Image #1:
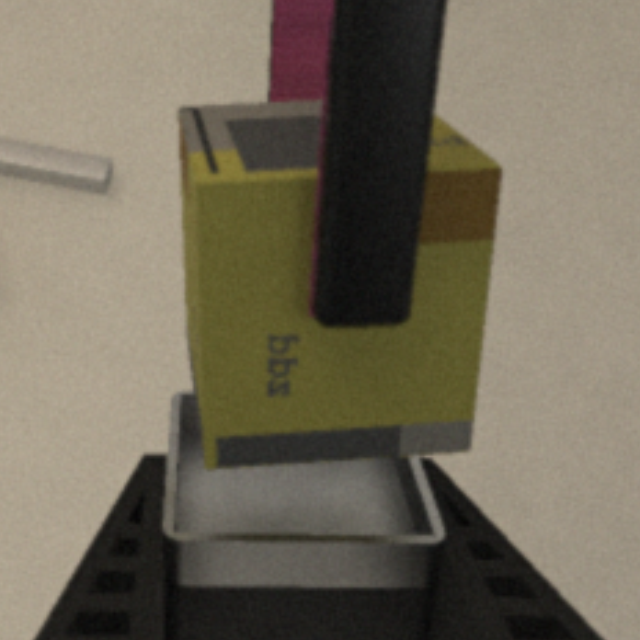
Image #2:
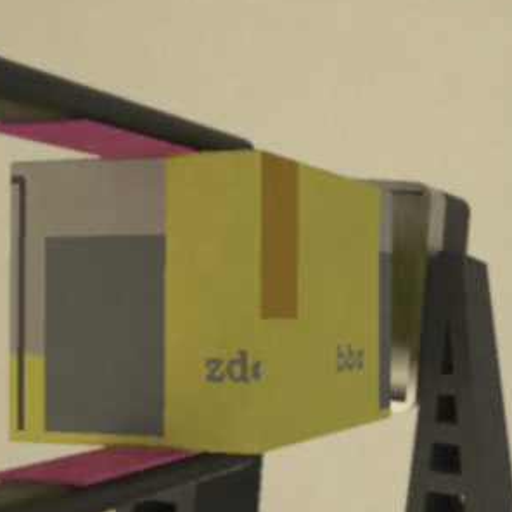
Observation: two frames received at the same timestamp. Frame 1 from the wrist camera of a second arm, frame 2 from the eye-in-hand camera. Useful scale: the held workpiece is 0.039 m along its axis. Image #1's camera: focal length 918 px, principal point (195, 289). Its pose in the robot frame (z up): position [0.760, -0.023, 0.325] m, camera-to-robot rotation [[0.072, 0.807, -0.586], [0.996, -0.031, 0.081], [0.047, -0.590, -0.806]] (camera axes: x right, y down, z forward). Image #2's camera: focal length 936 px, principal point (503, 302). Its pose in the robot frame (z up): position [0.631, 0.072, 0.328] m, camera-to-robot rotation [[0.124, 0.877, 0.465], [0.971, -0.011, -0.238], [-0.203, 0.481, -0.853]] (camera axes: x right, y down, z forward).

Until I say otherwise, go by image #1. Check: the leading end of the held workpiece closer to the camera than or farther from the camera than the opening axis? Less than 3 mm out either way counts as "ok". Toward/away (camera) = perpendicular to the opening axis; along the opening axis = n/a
ok
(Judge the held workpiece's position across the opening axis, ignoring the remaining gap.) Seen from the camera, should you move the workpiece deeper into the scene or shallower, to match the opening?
Deeper
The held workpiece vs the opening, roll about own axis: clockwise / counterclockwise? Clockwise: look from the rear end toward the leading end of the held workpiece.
counterclockwise
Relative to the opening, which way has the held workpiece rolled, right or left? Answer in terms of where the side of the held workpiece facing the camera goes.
right
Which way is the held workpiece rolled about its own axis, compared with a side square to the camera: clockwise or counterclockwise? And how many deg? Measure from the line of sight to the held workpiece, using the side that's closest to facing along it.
12 degrees counterclockwise
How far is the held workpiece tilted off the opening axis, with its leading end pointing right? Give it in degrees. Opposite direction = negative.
2
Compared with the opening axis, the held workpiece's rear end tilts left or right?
left
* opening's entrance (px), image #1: (293, 457)
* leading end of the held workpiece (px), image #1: (313, 394)
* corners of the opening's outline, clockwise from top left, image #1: (180, 394), (388, 397), (435, 535), (173, 532)
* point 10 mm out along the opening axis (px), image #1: (296, 401)
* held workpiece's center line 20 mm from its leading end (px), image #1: (316, 267)
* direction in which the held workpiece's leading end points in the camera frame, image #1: [0.03, 0.91, 0.42]
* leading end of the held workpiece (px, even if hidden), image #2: (290, 304)
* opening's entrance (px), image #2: (315, 288)
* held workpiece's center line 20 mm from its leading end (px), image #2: (218, 303)
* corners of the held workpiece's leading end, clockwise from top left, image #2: (198, 201), (389, 195), (389, 413), (197, 406)
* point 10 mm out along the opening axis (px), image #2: (288, 287)
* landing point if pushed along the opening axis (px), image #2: (325, 304)
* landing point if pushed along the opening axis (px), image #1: (307, 467)
